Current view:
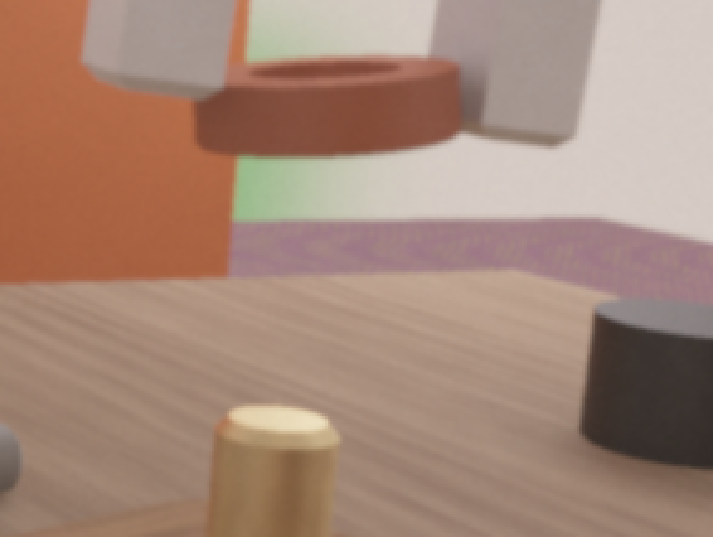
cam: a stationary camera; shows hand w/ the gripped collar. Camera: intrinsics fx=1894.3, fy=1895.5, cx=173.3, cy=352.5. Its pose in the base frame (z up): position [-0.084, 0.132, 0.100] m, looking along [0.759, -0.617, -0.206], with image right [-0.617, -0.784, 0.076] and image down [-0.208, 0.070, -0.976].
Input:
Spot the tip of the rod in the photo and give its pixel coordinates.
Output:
(278, 418)
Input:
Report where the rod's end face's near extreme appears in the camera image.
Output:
(276, 430)
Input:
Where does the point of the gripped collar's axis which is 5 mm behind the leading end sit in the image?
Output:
(325, 96)
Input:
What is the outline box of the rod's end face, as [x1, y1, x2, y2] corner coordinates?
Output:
[229, 406, 327, 431]
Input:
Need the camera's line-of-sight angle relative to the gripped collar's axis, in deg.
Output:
81.7°
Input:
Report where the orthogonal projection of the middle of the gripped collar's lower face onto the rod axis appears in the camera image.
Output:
(303, 138)
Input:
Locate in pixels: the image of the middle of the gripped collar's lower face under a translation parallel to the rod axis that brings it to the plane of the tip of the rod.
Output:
(301, 415)
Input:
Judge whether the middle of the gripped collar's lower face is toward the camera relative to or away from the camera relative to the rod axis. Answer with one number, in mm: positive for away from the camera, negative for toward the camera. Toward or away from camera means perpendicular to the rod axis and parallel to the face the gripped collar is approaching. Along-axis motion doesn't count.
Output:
3
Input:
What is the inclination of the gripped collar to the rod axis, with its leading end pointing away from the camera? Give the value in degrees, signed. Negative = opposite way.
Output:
3.2
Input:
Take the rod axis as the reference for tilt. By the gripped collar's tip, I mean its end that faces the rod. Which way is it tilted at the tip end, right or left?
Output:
right
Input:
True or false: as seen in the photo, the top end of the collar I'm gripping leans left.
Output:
True
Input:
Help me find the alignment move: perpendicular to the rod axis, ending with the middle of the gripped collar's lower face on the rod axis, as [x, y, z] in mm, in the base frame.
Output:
[-0.2, 4.0, 0.0]
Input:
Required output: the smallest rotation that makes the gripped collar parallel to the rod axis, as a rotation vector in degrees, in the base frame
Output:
[7, -2, 0]
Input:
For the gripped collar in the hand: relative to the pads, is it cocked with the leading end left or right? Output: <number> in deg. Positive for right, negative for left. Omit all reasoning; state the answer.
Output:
12.0
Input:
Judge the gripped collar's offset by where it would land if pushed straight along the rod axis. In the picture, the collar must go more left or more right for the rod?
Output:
More left
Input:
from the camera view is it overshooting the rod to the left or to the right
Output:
to the right
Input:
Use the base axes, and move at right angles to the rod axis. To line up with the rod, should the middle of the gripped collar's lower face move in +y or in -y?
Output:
+y
